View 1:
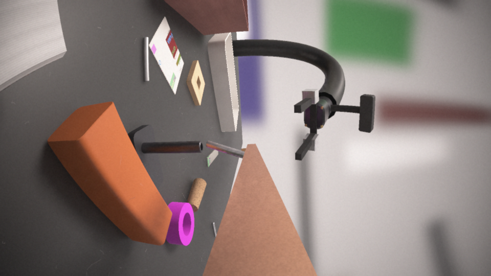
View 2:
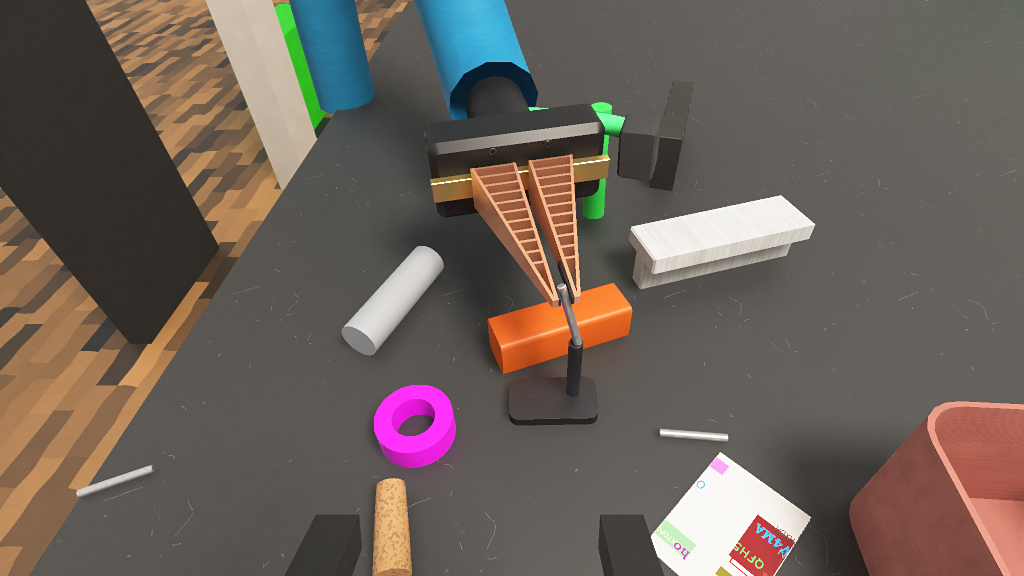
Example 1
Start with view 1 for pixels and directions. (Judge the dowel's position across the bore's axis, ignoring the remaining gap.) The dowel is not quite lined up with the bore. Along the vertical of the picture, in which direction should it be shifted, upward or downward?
Downward

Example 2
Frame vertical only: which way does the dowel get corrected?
Toward the bottom

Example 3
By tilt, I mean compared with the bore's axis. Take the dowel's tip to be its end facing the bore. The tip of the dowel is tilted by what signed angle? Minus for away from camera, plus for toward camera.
-7°

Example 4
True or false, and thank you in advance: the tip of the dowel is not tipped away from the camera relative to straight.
False

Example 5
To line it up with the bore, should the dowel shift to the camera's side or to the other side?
the camera's side

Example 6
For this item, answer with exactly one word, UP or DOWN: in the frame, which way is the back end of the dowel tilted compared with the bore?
DOWN

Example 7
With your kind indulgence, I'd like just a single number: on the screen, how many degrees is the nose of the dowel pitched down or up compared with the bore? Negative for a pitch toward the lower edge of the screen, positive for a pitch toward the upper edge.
+18°

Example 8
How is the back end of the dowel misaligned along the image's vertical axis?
Tilted down
